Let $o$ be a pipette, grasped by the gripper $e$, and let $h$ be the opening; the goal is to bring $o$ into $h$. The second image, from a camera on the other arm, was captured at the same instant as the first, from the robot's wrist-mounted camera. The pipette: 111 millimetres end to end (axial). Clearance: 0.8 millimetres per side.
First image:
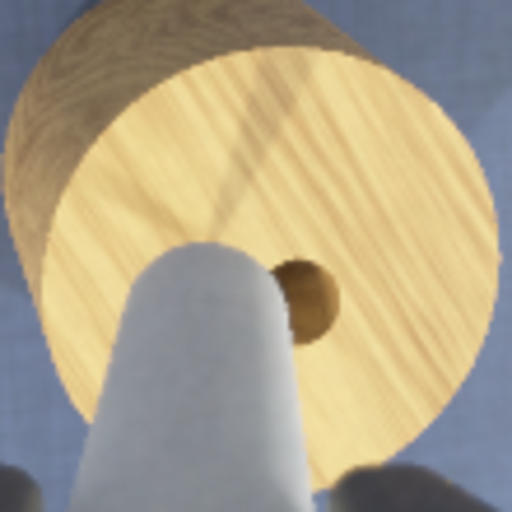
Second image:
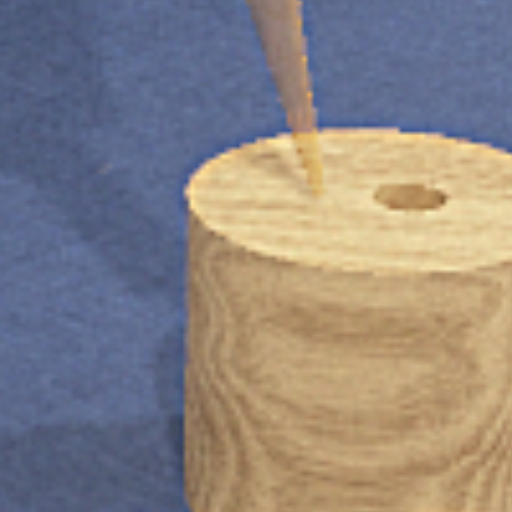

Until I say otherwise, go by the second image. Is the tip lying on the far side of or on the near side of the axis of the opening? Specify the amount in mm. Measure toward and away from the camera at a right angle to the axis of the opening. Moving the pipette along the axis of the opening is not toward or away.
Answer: near side, 2.7 mm
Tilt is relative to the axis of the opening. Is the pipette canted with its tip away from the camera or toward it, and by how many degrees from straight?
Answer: Tip away from the camera, 4°
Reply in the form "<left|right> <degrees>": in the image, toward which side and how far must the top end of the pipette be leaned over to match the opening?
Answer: right 14
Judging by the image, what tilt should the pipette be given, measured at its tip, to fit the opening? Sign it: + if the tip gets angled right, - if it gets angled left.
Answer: -14°
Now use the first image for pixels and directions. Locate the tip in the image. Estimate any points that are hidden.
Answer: (210, 246)
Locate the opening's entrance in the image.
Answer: (296, 303)
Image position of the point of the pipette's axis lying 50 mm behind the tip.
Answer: (201, 378)
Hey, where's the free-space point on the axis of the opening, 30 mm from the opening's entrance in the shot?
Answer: (388, 433)
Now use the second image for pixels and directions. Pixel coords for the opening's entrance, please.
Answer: (410, 197)
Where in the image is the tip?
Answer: (318, 193)
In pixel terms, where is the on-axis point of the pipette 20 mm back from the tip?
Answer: (279, 30)
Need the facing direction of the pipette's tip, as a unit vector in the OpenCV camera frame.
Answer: [0.21, 0.93, 0.31]
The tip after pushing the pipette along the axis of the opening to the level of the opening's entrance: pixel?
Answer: (318, 202)
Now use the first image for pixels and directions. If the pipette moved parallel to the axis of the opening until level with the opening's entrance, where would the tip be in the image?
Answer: (207, 242)
